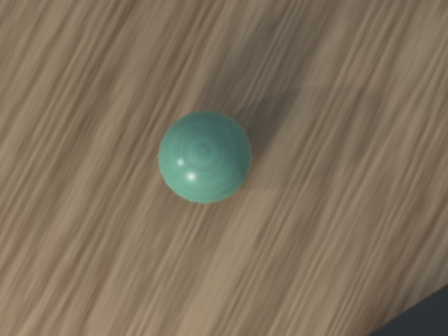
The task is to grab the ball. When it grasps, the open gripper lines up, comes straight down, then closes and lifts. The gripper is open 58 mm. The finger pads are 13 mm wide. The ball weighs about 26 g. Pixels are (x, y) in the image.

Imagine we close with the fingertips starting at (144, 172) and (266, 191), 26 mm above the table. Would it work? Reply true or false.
true
